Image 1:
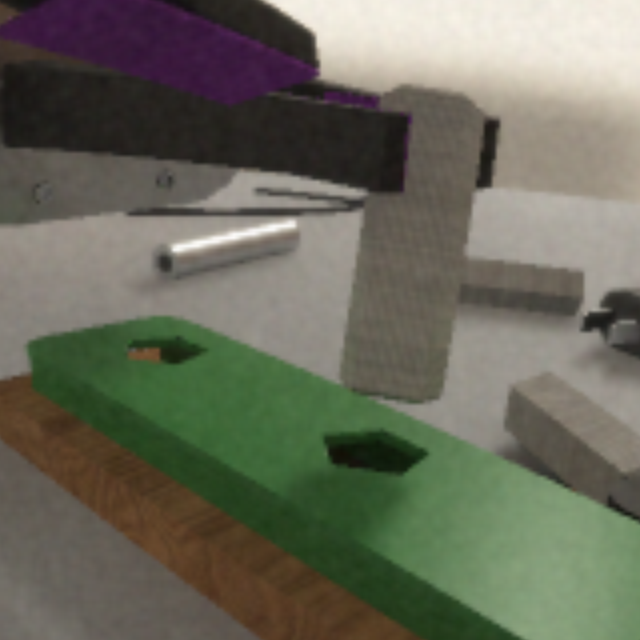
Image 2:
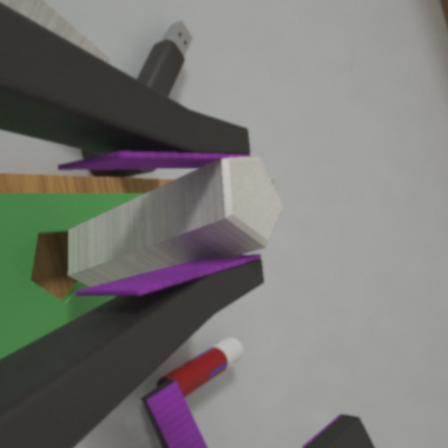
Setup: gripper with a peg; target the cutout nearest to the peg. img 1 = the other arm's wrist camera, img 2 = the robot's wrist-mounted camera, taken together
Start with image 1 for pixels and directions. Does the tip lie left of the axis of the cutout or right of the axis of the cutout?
right
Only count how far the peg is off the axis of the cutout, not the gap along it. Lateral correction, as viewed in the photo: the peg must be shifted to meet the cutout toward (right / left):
Left
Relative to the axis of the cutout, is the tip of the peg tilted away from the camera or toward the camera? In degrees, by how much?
toward, 12.2°
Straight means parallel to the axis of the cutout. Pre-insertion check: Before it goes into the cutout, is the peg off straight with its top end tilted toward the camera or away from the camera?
Its top end is tilted 12.2° away from the camera.
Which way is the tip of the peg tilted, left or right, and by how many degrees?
Left, 3.0 degrees
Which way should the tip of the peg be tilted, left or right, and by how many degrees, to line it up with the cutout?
Right, 3.0 degrees
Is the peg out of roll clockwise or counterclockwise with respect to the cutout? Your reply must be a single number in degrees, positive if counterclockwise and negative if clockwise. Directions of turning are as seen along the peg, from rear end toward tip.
2.9
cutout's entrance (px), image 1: (373, 450)
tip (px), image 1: (388, 394)
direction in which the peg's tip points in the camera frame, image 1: [-0.13, 0.95, 0.29]
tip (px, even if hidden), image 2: (93, 258)
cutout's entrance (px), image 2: (61, 263)
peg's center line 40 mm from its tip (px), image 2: (216, 211)
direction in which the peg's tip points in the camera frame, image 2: [-0.70, 0.21, 0.68]
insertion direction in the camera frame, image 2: [-0.80, 0.03, 0.60]
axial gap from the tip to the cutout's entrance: 10.3 mm
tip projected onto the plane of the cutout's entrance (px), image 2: (64, 259)
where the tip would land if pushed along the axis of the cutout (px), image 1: (381, 451)
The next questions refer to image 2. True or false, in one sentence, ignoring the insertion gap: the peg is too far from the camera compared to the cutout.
True, it is too far from the camera.
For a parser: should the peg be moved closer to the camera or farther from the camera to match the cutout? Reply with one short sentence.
It should be moved closer to the camera.
